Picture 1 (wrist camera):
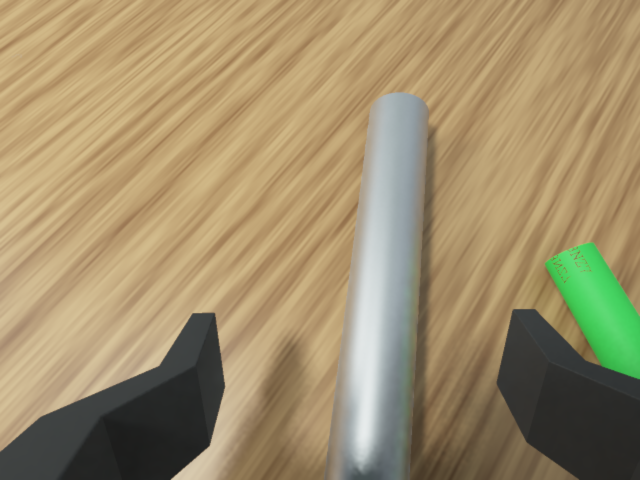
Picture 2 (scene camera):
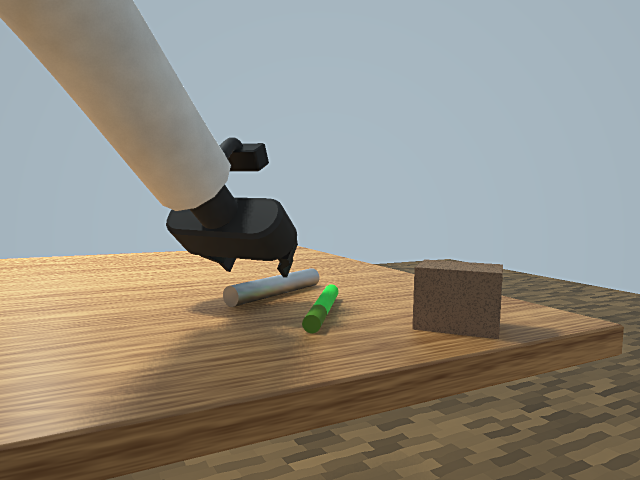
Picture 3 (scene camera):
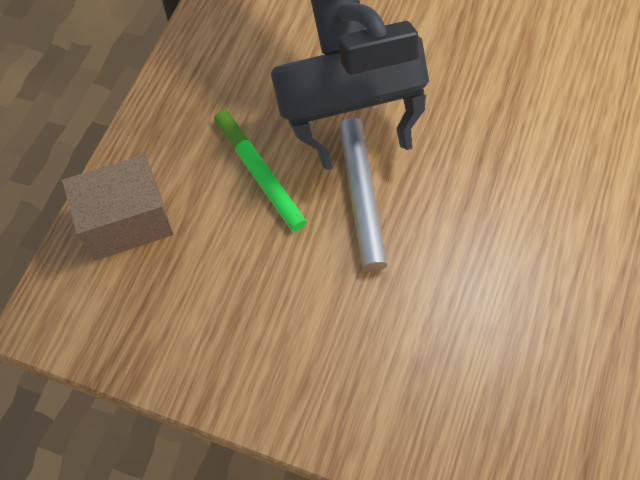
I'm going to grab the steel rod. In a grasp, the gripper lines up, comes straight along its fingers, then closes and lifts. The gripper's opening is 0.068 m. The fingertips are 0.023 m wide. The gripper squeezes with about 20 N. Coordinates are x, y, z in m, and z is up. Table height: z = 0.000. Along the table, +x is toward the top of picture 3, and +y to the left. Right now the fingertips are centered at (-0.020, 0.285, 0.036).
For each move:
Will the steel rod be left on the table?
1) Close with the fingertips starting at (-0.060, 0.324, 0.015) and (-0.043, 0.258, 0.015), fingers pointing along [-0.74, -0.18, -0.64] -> No
